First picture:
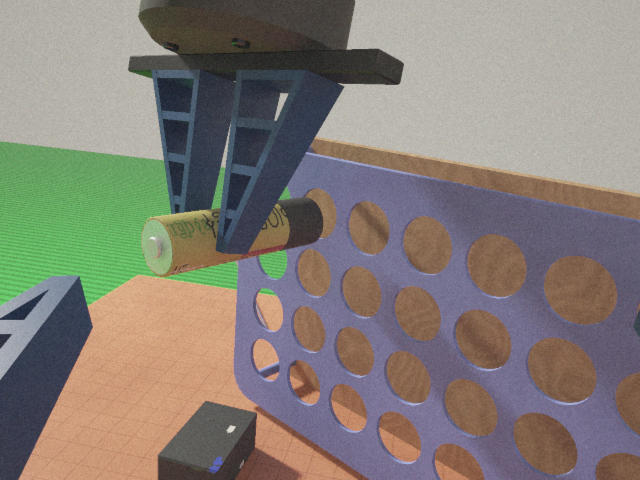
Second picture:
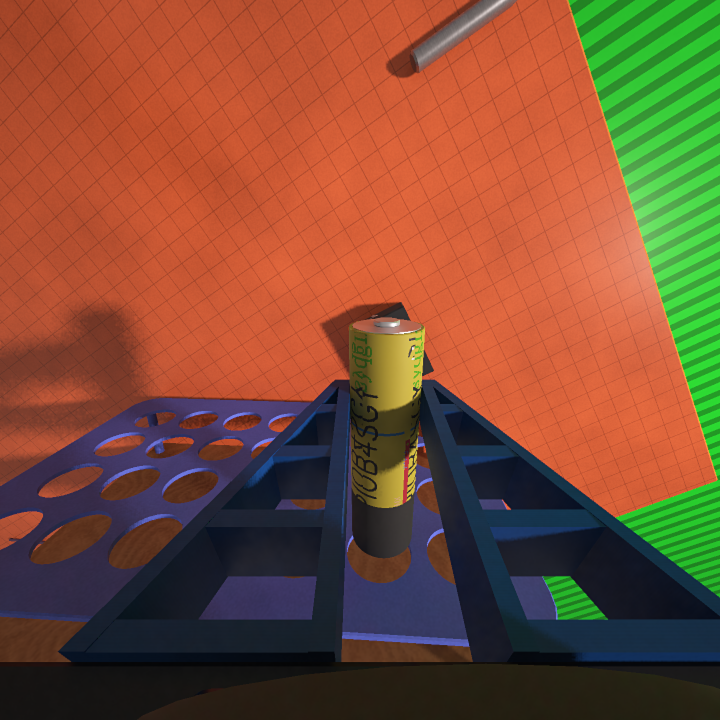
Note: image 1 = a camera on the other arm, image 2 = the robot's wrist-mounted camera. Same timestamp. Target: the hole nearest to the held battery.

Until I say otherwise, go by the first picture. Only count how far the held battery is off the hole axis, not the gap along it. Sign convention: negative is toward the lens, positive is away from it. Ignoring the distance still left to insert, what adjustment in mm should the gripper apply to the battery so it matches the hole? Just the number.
-1.4

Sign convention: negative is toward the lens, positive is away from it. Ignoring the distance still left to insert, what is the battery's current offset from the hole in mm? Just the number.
1.4

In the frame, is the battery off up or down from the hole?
down
